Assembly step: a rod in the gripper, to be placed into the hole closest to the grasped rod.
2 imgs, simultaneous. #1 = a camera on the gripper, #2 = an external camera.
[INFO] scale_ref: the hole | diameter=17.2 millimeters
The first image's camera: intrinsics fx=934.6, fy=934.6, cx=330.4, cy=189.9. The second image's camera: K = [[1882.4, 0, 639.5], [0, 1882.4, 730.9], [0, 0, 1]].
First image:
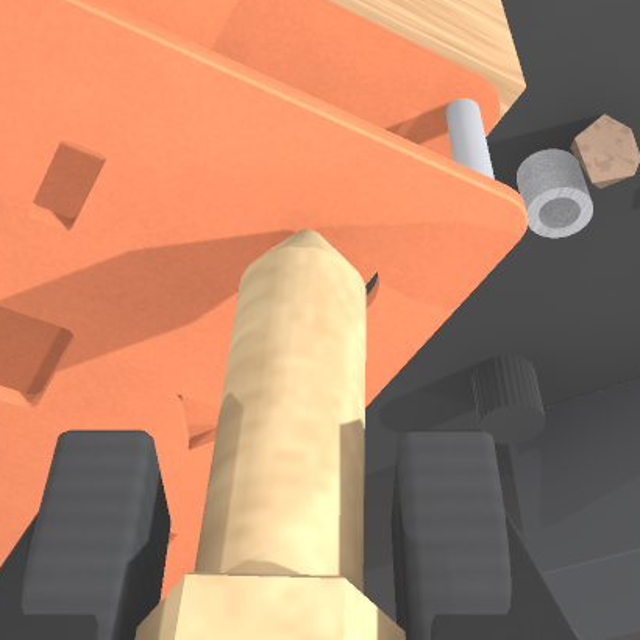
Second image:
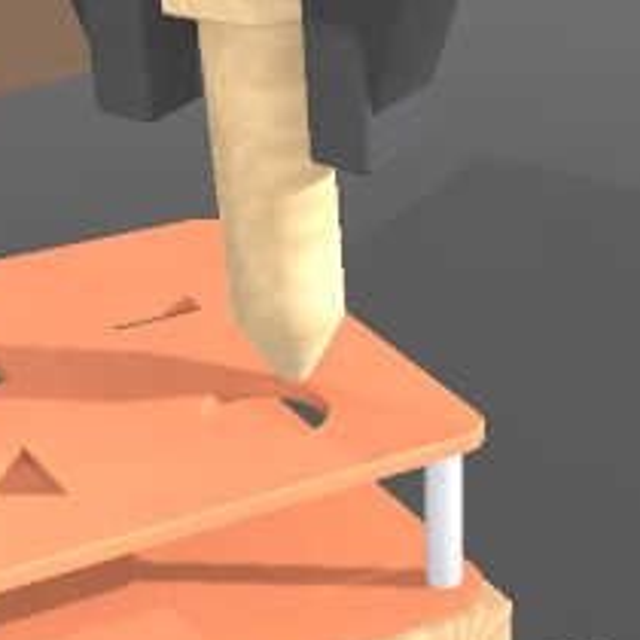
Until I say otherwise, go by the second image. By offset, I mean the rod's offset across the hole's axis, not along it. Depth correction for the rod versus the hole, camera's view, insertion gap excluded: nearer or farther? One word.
nearer

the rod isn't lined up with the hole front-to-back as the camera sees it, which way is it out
back, away from the camera

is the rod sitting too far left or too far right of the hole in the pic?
too far right

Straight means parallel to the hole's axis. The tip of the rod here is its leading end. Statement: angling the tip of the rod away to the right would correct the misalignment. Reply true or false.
false

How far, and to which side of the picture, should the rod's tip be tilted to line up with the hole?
2° to the left
